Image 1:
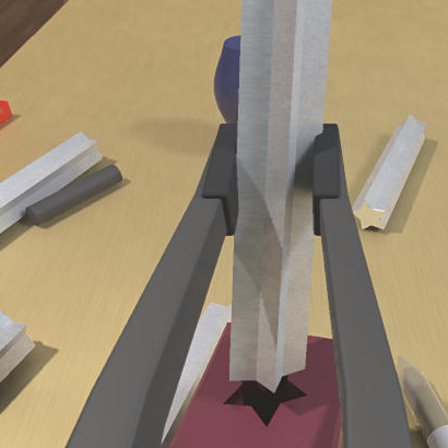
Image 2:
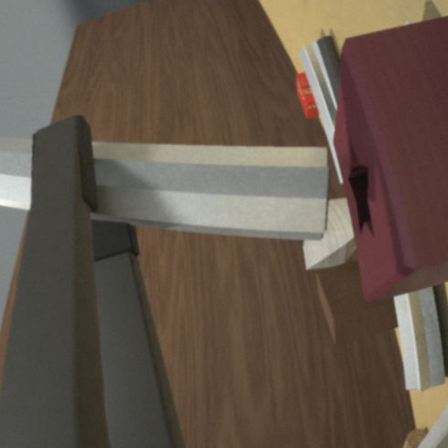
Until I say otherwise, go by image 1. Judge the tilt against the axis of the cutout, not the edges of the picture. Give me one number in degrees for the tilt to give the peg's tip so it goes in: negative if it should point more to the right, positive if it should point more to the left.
-4°
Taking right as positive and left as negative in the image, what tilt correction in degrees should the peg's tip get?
4°
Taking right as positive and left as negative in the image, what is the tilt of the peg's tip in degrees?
-4°
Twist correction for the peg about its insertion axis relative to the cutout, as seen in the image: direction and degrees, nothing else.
clockwise 10°
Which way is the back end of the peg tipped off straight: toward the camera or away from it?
The back end is tipped away from the camera.
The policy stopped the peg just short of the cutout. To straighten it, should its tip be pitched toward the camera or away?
Its tip should be pitched away from the camera.
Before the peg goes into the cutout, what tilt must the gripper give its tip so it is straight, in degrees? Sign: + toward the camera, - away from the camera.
-13°
